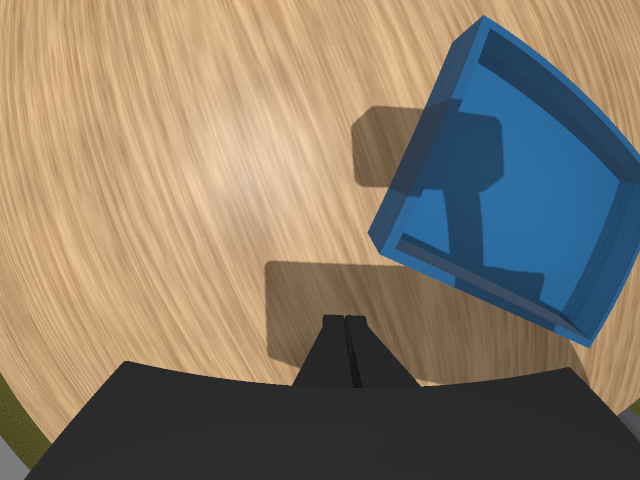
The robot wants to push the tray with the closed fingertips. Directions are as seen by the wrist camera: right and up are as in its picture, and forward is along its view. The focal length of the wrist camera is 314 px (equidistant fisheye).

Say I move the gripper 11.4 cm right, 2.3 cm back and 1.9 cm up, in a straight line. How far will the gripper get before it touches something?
About 4.9 cm
